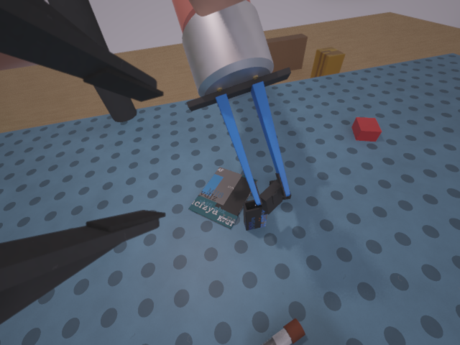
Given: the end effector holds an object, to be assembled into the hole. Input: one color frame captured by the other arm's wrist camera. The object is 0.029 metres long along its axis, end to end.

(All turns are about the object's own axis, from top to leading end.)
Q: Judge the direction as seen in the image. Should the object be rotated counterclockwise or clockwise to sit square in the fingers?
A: clockwise
